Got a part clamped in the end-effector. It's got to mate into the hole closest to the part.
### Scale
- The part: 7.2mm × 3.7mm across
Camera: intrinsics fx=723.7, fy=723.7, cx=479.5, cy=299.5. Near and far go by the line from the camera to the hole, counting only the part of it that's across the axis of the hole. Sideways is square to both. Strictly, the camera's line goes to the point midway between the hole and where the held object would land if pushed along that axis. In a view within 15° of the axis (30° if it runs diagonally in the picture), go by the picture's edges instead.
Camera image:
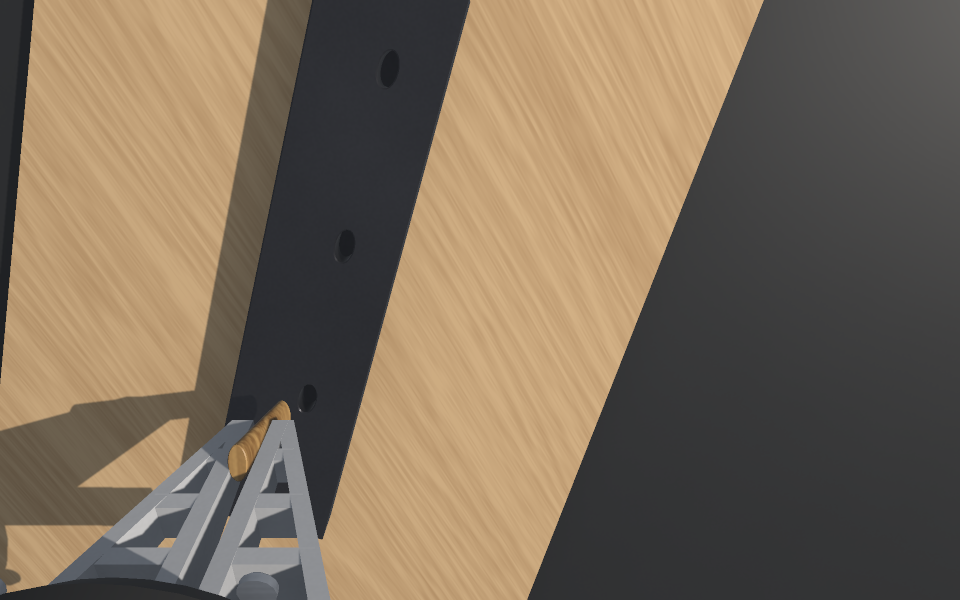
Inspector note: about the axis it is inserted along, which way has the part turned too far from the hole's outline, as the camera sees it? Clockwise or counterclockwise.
counterclockwise
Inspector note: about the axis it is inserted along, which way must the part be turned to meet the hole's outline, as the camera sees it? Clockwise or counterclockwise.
clockwise
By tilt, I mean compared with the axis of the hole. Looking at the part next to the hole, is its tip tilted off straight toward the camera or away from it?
Its tip is tilted off away from the camera.
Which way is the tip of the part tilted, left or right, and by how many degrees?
Right, 6 degrees
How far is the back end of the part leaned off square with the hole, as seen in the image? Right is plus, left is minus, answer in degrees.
-6°
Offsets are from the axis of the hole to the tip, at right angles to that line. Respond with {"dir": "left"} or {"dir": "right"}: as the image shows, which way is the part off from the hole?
{"dir": "left"}
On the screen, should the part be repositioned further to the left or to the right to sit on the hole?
It should be repositioned further to the right.
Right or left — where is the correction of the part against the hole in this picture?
Right
